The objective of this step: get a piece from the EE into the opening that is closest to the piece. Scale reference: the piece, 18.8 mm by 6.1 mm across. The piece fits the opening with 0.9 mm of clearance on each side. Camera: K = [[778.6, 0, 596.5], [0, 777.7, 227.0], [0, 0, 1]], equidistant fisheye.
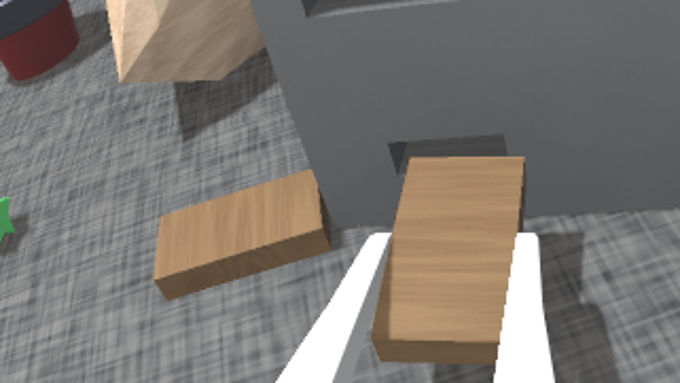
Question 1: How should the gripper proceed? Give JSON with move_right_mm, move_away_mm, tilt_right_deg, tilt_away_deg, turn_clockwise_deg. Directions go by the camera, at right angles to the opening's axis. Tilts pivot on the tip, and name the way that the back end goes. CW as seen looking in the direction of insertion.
{"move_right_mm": -3.8, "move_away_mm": 3.3, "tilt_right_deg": -1, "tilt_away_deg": -4, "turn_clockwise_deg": -4}
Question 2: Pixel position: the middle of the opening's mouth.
(448, 156)
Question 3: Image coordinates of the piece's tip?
(468, 169)
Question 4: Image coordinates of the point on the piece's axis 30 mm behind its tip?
(445, 320)
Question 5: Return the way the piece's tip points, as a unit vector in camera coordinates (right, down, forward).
[0.00, -0.75, 0.66]
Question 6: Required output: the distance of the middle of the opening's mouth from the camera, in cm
13.5 cm
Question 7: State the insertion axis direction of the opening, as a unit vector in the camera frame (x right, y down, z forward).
[-0.01, -0.70, 0.71]
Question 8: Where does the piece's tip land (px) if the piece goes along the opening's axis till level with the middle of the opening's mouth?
(473, 145)
